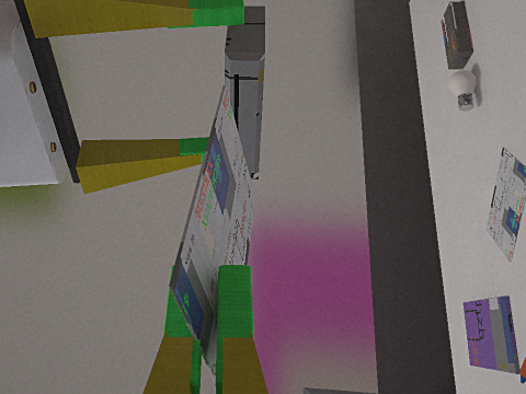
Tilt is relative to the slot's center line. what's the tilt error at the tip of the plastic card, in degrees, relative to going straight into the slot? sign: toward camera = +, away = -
-4°
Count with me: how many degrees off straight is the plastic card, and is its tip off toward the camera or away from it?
4 degrees, away from the camera.
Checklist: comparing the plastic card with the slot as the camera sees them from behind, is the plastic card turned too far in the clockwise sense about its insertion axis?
No
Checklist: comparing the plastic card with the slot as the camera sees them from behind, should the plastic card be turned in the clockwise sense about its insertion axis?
Yes
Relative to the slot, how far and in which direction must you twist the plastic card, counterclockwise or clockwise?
Twist it 13° clockwise.
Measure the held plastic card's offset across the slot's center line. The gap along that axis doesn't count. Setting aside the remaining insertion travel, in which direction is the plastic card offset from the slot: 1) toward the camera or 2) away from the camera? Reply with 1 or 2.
1
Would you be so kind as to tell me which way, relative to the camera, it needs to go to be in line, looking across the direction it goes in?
Away from the camera
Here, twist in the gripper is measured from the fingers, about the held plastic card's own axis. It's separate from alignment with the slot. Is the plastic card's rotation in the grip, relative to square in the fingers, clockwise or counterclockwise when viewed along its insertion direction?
Counterclockwise
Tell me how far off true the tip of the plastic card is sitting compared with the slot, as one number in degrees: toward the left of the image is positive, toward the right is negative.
-4°
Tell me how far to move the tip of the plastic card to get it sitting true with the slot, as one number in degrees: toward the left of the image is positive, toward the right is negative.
4°
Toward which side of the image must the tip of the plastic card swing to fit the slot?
Left
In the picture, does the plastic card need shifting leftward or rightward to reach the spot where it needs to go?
It needs shifting leftward.
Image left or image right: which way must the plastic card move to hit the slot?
Image left
